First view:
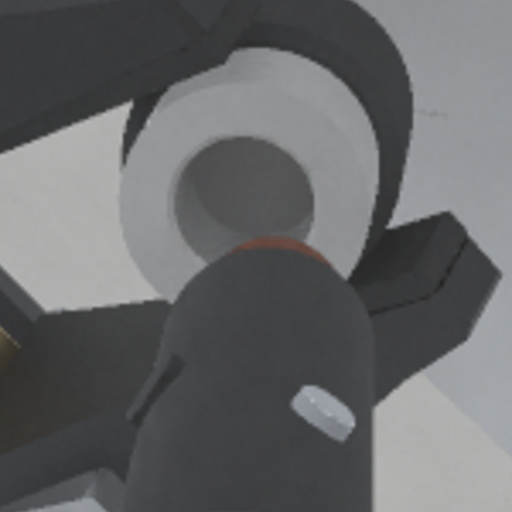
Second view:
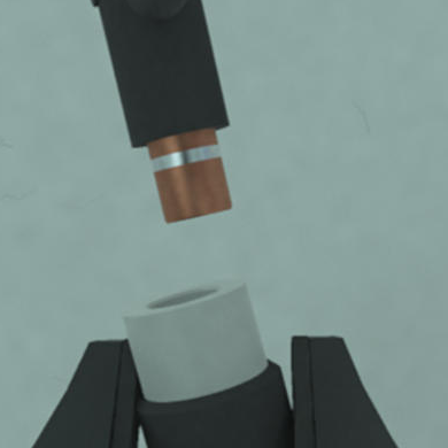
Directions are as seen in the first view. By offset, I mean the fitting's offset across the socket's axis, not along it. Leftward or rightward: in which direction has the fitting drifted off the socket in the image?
Rightward

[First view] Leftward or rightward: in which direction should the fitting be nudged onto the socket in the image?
Leftward

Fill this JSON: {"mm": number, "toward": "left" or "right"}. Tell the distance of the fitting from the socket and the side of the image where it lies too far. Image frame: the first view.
{"mm": 3.8, "toward": "right"}

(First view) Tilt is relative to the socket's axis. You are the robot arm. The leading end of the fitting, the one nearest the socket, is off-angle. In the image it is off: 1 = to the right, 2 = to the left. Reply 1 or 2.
2

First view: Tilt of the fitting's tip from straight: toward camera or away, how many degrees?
Away, 2°

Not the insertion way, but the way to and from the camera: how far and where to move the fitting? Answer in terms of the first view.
2.3 mm closer to the camera

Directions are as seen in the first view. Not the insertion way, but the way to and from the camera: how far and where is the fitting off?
2.3 mm too far from the camera
